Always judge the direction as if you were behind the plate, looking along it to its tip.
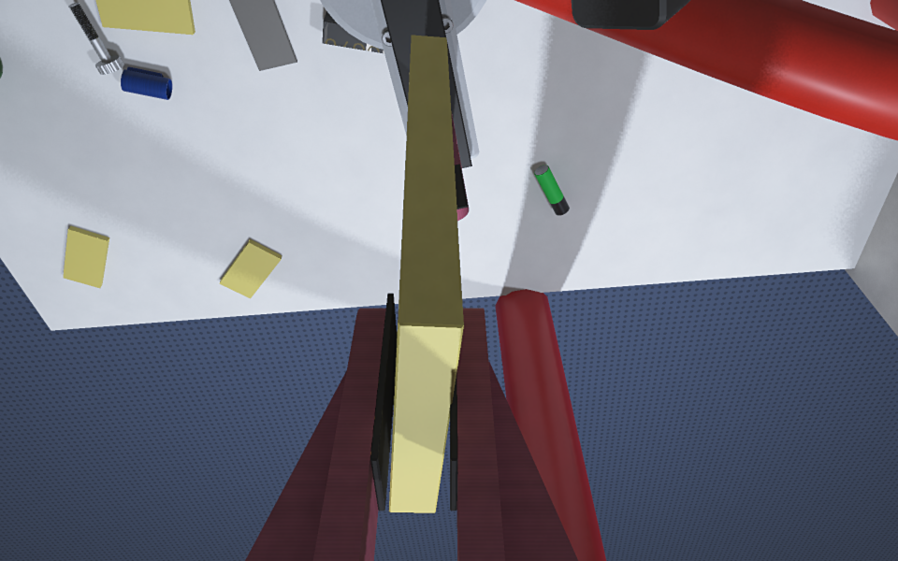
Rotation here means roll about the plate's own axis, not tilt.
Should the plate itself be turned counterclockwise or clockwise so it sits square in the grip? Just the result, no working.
counterclockwise

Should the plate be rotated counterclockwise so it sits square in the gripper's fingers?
yes
